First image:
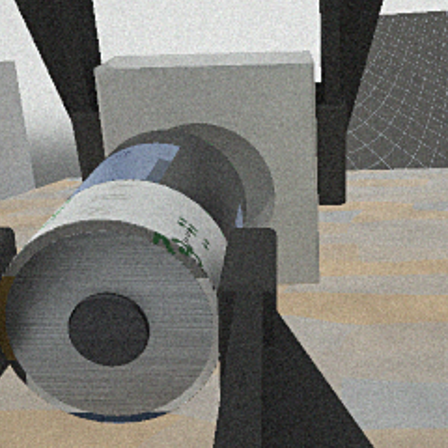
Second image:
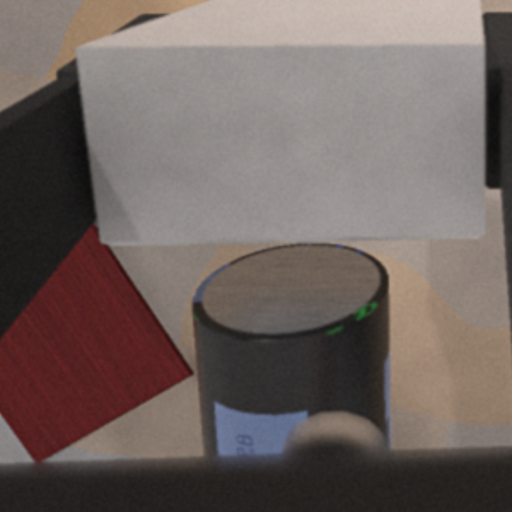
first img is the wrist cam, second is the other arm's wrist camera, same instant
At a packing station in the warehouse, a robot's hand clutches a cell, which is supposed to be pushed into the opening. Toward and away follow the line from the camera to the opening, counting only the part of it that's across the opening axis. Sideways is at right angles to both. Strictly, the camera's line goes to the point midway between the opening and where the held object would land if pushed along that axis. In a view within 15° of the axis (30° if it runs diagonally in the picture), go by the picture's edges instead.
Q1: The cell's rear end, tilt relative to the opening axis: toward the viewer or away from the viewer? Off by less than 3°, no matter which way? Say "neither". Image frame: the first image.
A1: neither

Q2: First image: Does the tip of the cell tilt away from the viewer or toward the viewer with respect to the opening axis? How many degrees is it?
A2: 0.5° toward

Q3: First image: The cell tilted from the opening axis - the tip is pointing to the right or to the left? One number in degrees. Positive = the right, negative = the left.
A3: +1.0

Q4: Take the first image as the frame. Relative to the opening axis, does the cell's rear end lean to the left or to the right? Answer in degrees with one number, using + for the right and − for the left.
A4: -1.0

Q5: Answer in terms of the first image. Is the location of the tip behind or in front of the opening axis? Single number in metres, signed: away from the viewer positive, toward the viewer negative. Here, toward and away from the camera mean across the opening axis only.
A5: -0.0020

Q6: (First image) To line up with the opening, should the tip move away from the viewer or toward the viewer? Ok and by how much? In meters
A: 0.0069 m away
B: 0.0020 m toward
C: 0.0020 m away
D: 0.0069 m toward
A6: C

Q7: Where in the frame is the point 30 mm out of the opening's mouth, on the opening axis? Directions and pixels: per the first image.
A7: (189, 237)

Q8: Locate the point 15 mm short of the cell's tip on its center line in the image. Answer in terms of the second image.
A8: (297, 360)

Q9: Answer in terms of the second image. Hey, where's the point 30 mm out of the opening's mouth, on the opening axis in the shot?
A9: (328, 319)

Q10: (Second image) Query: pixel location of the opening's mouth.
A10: (319, 165)

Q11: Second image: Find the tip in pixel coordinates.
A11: (294, 284)

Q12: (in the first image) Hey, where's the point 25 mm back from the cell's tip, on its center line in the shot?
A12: (151, 243)

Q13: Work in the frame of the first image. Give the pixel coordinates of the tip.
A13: (170, 204)

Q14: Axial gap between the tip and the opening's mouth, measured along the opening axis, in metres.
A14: 0.0203 m

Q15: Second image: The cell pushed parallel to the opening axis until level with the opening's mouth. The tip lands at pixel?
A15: (286, 174)

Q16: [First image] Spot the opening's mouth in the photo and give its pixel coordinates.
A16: (201, 196)

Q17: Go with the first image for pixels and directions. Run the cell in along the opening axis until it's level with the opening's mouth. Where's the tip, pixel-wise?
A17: (180, 180)

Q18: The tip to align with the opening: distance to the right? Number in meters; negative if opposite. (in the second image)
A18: +0.0055

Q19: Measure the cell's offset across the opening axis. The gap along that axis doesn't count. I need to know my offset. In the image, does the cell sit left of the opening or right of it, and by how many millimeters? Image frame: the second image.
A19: Left of it, 5.5 mm
